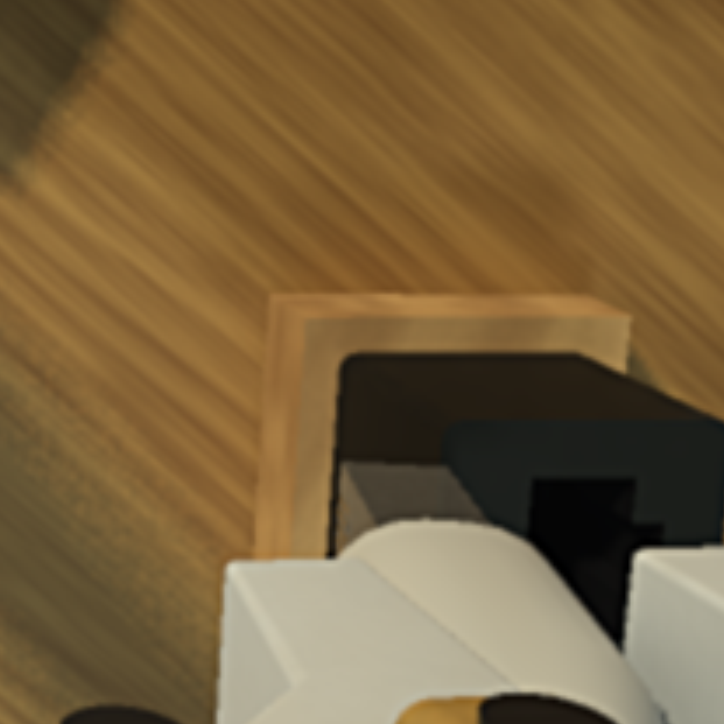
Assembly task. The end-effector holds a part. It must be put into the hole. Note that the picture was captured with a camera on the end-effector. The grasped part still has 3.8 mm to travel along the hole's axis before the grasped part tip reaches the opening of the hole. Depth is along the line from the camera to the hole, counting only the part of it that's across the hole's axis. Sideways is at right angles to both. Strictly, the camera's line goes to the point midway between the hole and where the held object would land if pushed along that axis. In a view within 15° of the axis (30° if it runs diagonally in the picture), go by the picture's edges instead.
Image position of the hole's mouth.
(576, 560)
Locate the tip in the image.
(387, 545)
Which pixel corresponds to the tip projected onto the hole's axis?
(605, 581)
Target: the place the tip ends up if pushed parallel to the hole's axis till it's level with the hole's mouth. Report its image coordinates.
(365, 526)
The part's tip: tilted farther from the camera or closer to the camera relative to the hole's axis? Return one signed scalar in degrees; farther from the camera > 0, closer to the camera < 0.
10
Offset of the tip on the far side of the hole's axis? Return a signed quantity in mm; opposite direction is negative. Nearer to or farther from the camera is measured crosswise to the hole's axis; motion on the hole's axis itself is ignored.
-13.1
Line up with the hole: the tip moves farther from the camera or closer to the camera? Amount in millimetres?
Farther, 13.1 mm
